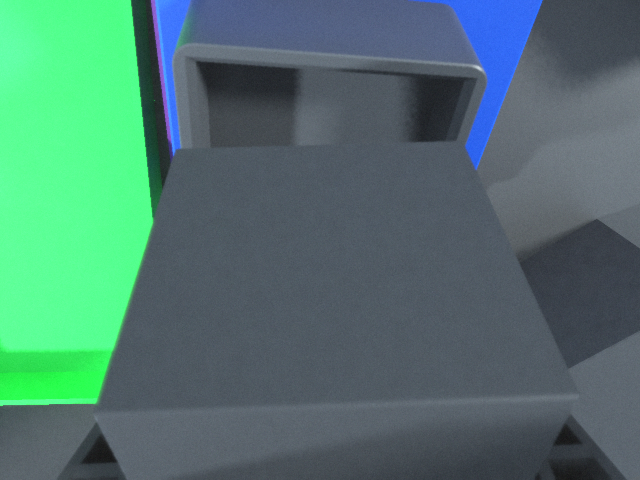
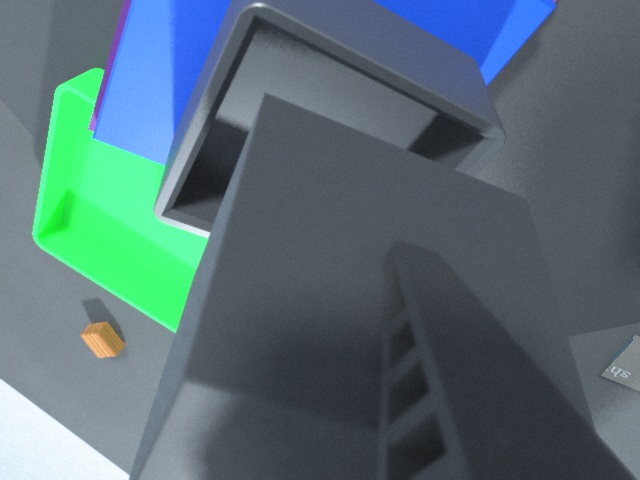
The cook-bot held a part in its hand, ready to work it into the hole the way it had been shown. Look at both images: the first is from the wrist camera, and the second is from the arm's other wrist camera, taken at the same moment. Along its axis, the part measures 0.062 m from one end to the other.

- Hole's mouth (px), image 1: [320, 181]
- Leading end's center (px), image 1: [320, 250]
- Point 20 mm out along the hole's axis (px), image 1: [323, 236]
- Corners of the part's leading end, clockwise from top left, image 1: [175, 147], [462, 140], [427, 325], [215, 333]
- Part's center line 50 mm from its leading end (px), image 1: [332, 441]
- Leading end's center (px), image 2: [342, 240]
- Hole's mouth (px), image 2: [318, 180]
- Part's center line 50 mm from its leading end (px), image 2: [329, 442]
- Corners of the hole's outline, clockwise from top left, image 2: [259, 27], [486, 141], [356, 278], [170, 213]
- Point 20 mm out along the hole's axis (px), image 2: [319, 236]
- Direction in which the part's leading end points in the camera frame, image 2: [0.08, -0.71, 0.70]
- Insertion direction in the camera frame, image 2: [-0.01, -0.73, 0.68]
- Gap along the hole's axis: 18.6 mm
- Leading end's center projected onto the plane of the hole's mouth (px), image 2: [340, 188]
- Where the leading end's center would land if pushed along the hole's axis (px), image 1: [318, 199]
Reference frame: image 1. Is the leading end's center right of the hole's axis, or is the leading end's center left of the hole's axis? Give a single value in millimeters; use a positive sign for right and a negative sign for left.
-0.8
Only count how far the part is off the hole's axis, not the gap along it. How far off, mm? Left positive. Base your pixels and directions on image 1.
0.8 mm
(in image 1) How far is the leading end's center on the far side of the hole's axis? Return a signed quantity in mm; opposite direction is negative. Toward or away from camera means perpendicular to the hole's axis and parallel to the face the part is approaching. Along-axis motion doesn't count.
+6.4
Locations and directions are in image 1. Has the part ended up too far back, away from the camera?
Yes
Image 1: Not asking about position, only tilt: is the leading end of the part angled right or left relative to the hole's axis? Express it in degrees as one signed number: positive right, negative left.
0
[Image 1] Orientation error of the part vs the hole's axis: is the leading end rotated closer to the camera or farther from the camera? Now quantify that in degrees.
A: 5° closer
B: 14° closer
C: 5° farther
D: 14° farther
C
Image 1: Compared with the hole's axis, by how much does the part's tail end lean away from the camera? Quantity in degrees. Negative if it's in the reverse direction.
-5
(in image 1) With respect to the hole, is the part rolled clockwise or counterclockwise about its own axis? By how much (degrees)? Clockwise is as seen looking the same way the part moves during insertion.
Counterclockwise, 6°
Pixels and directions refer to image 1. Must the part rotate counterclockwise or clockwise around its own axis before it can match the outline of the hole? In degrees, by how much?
Clockwise, 6°
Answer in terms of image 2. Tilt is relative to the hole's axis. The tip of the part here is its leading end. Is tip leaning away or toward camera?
away
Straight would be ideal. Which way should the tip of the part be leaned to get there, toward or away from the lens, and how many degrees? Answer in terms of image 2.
Toward the lens, 2°
